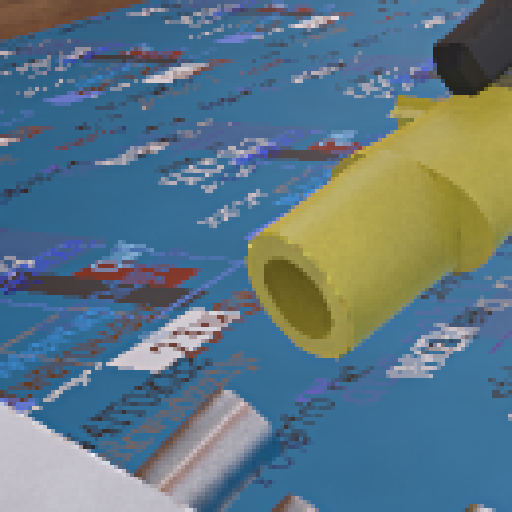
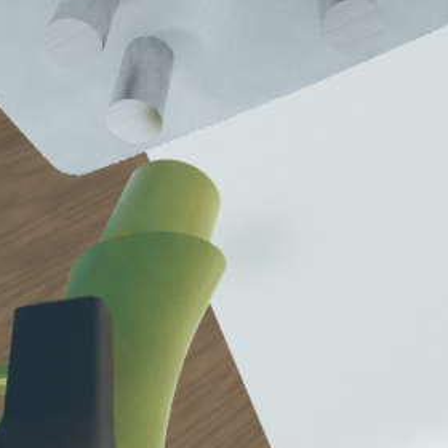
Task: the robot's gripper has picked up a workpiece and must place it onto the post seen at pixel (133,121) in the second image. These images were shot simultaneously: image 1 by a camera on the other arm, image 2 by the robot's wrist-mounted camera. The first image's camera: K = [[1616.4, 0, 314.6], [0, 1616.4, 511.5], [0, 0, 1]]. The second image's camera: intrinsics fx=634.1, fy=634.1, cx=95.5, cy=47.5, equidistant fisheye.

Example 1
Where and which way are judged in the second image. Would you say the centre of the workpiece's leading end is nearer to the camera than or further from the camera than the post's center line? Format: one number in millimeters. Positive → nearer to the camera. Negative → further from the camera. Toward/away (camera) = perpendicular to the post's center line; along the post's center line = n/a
-6

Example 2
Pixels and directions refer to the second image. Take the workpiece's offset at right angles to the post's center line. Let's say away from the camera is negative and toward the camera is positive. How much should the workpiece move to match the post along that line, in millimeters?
+6 mm

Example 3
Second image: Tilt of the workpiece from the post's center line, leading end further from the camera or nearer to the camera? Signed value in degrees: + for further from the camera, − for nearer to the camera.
5.9

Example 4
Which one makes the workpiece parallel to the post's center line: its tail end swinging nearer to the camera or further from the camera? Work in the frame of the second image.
further

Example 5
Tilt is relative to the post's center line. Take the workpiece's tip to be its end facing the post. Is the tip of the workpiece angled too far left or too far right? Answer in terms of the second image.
Too far right

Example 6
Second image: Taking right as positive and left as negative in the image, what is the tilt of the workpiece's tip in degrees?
8.6°

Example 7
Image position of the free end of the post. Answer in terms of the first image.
(248, 420)

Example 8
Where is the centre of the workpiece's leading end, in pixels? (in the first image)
(297, 298)

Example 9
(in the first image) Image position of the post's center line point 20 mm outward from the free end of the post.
(347, 320)

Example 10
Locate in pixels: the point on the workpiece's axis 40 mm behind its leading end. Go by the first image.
(499, 143)

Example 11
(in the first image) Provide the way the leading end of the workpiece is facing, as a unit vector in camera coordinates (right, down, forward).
[-0.70, 0.59, -0.41]

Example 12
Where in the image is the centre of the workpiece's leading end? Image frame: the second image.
(173, 197)

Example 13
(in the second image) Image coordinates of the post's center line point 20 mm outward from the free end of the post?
(116, 191)

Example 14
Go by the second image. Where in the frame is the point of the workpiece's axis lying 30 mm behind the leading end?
(128, 309)

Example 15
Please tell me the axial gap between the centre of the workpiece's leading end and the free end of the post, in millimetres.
13 mm

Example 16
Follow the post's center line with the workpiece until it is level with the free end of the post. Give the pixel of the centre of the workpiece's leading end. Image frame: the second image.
(180, 152)

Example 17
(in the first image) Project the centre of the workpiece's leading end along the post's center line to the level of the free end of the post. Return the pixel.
(227, 367)

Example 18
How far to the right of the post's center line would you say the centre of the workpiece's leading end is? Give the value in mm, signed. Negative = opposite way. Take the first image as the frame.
-7
